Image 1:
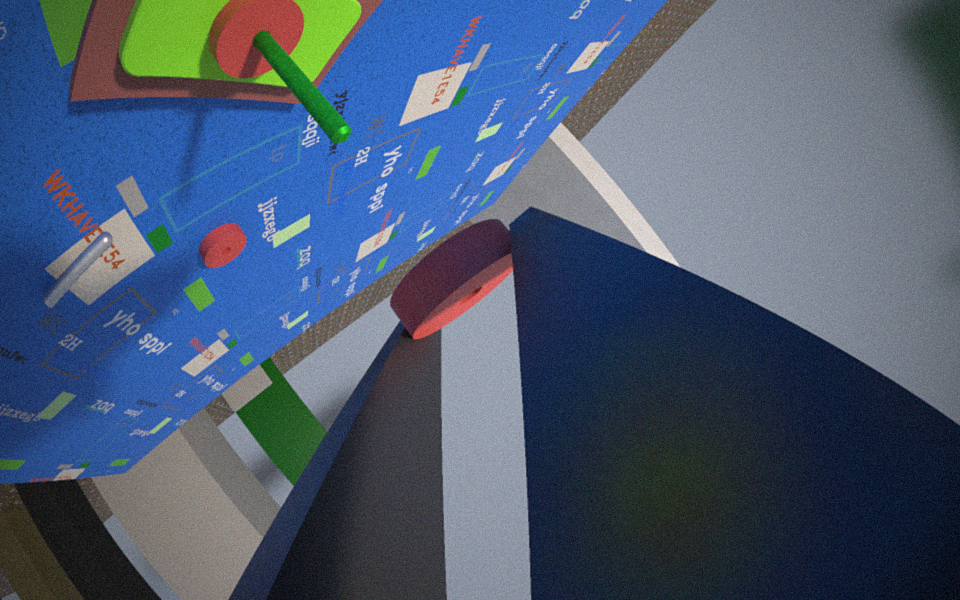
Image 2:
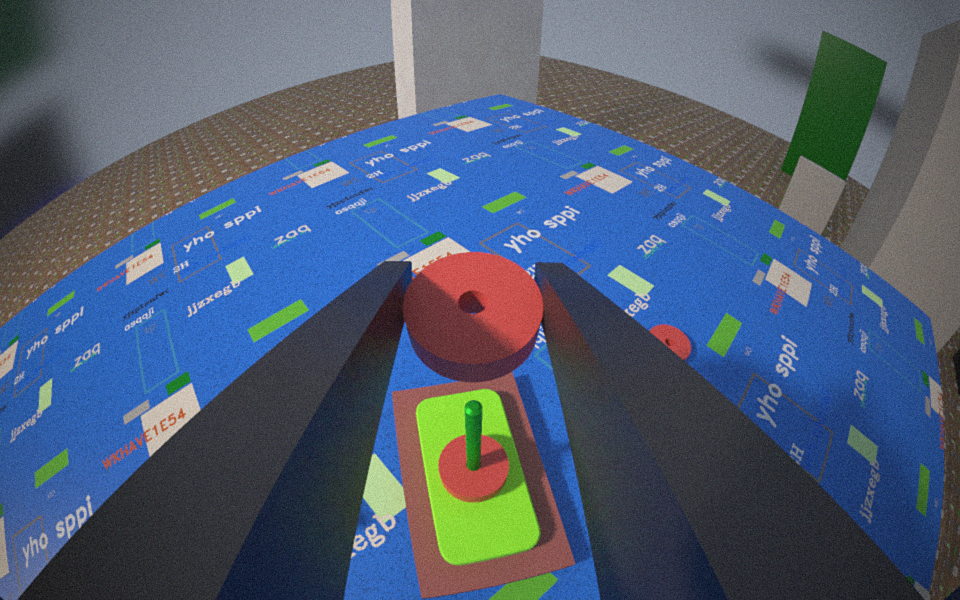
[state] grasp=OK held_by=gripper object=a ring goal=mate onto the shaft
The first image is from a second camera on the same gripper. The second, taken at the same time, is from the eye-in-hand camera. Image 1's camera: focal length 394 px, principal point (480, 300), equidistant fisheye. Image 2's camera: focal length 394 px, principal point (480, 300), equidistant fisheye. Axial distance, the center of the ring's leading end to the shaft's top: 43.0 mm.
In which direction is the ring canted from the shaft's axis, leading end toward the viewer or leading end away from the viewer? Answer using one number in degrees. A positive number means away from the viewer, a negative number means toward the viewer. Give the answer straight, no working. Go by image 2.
8
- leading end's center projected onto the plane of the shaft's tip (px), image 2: (473, 412)
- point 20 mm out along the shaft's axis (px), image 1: (389, 192)
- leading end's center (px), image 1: (446, 265)

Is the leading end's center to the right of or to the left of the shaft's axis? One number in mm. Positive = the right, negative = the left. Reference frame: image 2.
-0.1

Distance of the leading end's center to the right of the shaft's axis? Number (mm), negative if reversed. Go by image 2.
-0.1
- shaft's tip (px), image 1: (344, 138)

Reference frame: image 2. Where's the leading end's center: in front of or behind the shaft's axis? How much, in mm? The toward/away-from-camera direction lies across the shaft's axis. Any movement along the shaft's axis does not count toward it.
2.7 mm in front

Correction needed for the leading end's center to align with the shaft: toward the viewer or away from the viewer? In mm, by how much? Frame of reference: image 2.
2.7 mm away
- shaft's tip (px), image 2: (473, 405)
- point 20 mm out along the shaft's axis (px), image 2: (473, 370)
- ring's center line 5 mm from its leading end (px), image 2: (473, 311)
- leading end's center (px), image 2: (473, 324)
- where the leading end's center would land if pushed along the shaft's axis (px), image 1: (338, 135)
